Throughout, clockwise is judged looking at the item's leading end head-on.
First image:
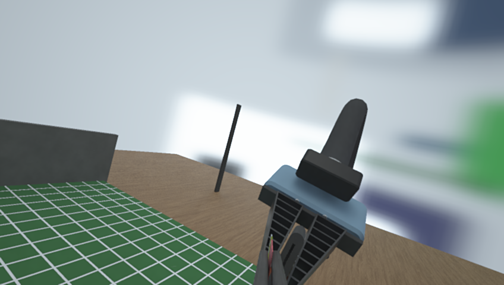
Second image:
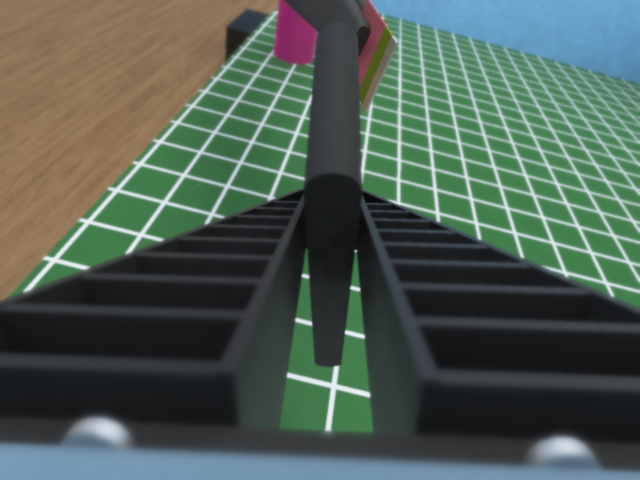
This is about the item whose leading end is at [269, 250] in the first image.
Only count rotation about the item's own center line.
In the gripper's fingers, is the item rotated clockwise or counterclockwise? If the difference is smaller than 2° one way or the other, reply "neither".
Counterclockwise
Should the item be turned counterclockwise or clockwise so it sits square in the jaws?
Clockwise
